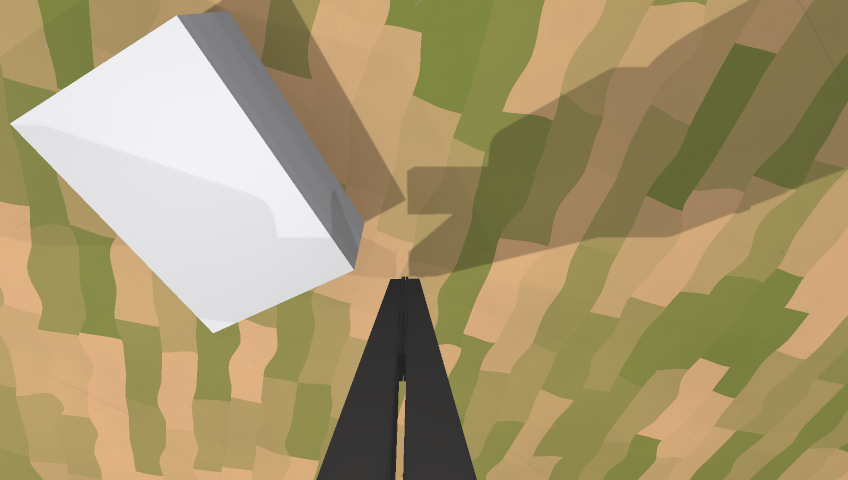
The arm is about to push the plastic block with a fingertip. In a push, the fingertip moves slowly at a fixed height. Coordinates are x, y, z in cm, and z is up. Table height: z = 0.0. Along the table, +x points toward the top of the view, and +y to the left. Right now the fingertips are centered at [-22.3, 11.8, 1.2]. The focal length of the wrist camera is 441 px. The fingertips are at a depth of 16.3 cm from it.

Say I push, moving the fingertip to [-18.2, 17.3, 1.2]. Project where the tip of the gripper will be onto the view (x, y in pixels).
[232, 188]

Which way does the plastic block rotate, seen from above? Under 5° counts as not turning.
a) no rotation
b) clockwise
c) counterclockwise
a

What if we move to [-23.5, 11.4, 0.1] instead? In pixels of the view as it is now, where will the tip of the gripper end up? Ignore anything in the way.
[415, 298]
